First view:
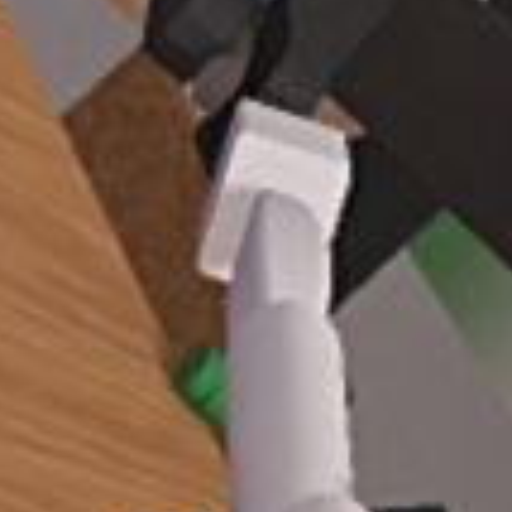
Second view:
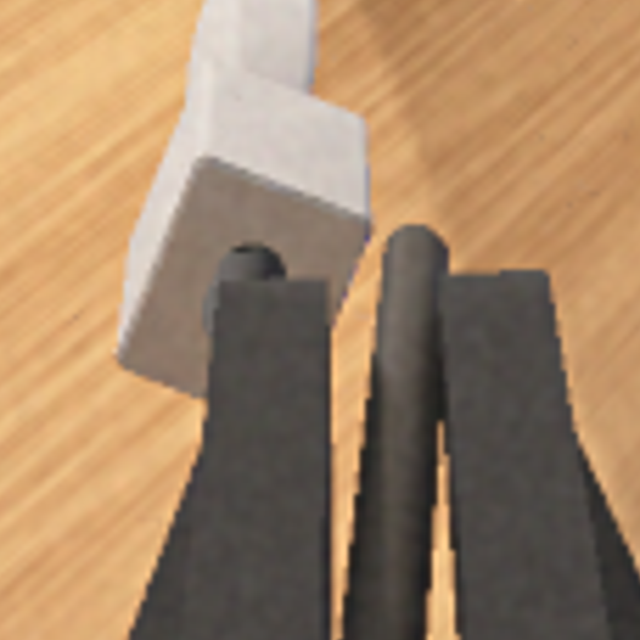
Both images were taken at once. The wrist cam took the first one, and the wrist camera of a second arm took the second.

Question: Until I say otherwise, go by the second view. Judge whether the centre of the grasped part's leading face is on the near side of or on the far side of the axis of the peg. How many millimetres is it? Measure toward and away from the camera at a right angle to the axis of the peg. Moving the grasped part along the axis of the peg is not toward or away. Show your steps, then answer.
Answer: The second view: leading end at (244, 297), peg at (416, 274)
The first view: leading end at (272, 179), peg at (216, 83)
Let g be the gap along the axis, d the offset away from the second view's camera, and s the offset to the right in the second view
s ≈ -8.2 mm
In the second view it looks -2.0 mm out along the axis: 0.59 g - 0.81 d - 0.05 s = -2.0
In the first view it looks 4.8 mm out along the axis: 0.22 g + 0.97 d - 0.12 s = 4.8
Solving: g = 1.0 mm, d = 3.7 mm
Answer: far side, 3.7 mm

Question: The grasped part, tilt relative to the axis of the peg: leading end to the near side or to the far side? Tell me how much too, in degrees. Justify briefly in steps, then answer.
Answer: Leading end at (244, 297)
20 mm back along its center line: (252, 59)
If it were straight, that would be at (295, 55)
The difference has a component of 11.2 px to the far side
At about 16.5 px/mm, that's 11.2 / 16.5 = 0.7 mm
Its back end leans asin(0.7 / 20) = 2° that way, so its leading end points to the near side
Answer: near side, 2°

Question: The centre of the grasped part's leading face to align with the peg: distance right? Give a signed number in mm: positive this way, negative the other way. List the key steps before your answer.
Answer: Leading end at (244, 297), peg at (416, 274)
Gap along the axis ≈ 1.0 mm
Pushed straight on, it lands at (241, 311)
Its miss has a component of 168.1 px left
Scale that way ≈ 20.57 px/mm
Offset = 168.1 / 20.57 = 8.2 mm
Answer: 8.2

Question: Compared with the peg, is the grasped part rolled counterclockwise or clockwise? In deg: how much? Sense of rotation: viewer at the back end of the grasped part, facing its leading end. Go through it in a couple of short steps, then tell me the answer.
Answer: Across its leading end, its midline runs from (154, 262) to (334, 332)
Matched to the peg, that would run from (147, 302) to (341, 292)
So it's rolled about 24° counterclockwise
Answer: counterclockwise, 24°
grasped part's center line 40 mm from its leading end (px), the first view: (286, 421)
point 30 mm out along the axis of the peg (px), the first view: (174, 178)
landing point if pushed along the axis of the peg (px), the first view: (272, 176)

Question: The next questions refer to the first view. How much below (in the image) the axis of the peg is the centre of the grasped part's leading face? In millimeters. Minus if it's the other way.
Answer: 7.5

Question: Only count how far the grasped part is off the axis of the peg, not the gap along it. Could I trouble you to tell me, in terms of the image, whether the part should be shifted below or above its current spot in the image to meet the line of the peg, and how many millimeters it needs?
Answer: Above, 7.5 mm
